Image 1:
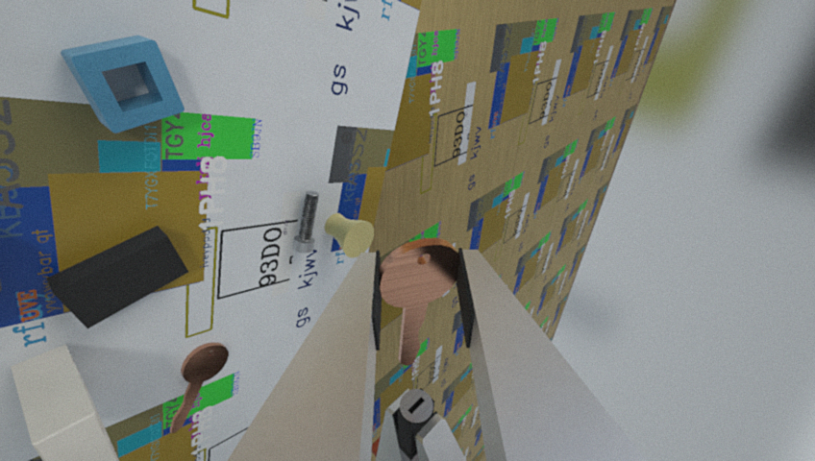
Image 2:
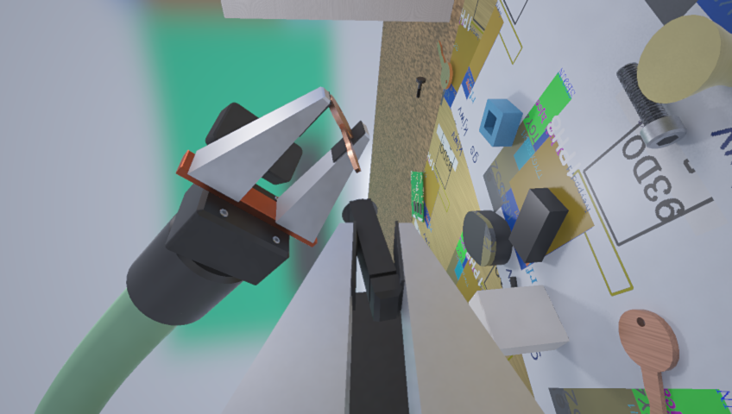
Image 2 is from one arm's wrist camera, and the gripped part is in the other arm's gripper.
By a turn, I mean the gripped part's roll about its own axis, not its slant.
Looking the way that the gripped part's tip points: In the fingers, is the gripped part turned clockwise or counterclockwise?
Counterclockwise
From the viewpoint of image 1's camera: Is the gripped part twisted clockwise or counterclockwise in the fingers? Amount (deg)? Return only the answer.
Counterclockwise, 18.1°
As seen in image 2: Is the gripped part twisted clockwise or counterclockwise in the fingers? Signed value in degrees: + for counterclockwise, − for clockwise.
-18.1
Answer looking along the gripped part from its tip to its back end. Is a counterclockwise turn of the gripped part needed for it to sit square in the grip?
Yes
